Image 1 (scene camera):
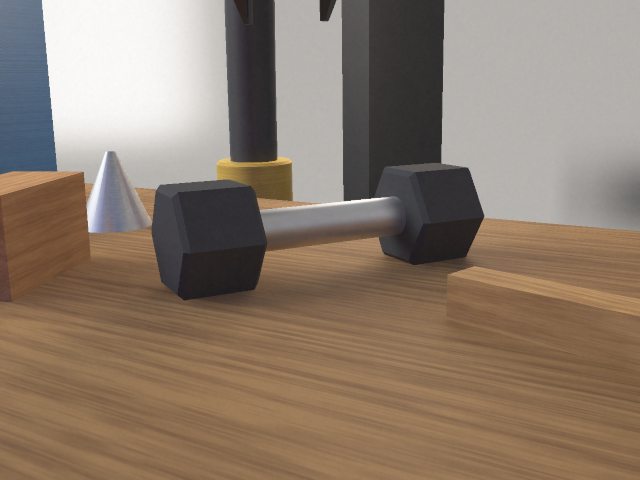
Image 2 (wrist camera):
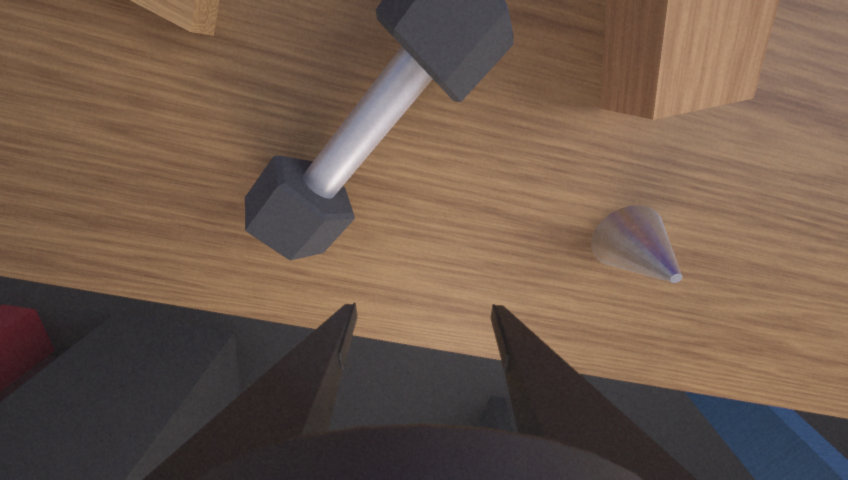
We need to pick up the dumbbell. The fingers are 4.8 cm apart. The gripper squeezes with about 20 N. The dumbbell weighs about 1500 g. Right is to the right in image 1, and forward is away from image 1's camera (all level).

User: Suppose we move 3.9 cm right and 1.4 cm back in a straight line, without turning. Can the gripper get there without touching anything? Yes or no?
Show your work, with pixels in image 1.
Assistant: Path of the gripper's tip: [285, 22] to [349, 19]
Height above the table: 14.8 cm to 14.8 cm
Nothing is in the way.
Answer: Yes
